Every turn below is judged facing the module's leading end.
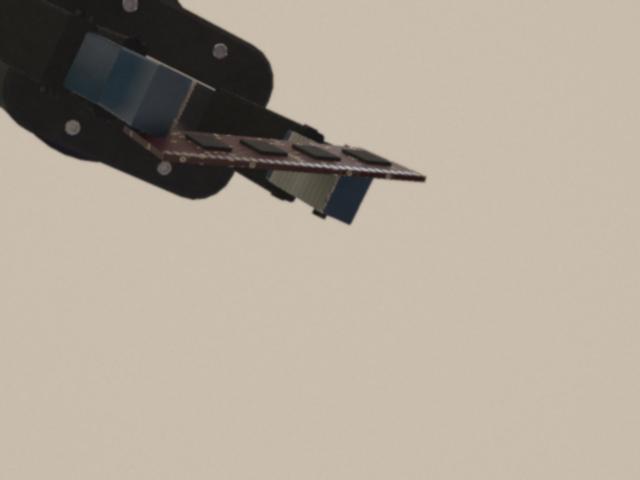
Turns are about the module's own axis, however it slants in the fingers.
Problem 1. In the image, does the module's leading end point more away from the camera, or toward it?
Toward
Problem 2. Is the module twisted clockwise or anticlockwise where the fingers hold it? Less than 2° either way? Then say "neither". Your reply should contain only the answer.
Anticlockwise
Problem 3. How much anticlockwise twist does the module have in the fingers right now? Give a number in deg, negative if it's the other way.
19
